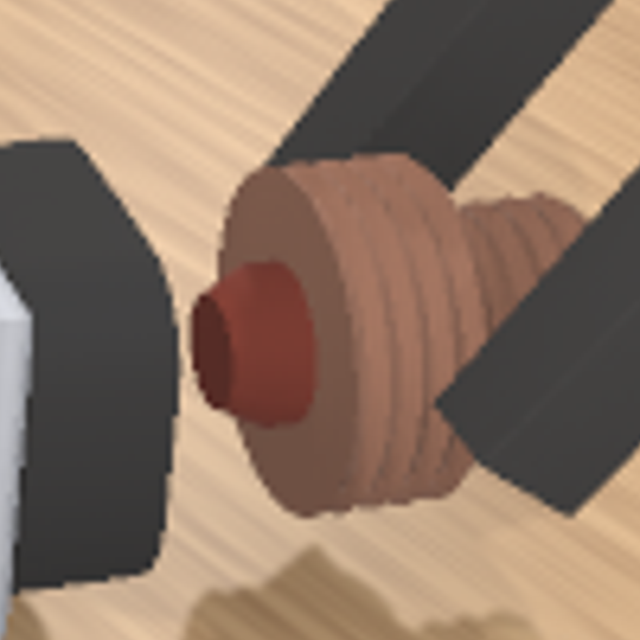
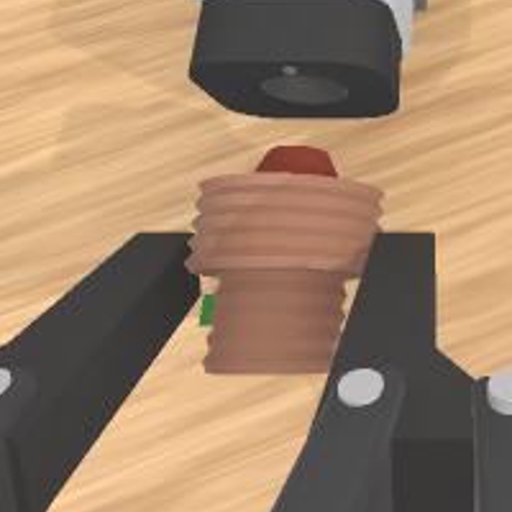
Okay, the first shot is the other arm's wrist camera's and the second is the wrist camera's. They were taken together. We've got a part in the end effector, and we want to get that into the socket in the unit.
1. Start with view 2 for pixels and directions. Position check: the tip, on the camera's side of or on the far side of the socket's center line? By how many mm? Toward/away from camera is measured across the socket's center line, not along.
3 mm to the far side
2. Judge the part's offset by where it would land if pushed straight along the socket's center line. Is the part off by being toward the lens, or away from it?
Away from the lens, 3 mm.
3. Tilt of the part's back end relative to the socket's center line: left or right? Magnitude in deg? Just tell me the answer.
0.2° left
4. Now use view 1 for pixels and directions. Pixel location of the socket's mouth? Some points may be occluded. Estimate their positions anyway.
[97, 327]
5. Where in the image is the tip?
[210, 351]
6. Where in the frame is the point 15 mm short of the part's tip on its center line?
[378, 330]
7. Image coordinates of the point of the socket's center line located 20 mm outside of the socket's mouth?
[324, 299]
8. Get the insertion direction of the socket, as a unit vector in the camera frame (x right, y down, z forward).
[-0.95, 0.10, -0.31]
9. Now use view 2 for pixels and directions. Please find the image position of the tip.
[299, 152]
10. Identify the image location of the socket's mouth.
[305, 90]
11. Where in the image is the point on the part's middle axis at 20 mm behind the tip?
[283, 281]
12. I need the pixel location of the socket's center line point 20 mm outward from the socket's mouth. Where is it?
[291, 212]
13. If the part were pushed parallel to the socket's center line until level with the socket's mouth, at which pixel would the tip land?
[305, 96]
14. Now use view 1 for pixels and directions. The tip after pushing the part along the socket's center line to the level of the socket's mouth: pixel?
[97, 365]
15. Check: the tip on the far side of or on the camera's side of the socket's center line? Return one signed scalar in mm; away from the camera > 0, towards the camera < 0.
+1
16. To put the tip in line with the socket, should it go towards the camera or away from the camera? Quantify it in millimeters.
1 mm towards
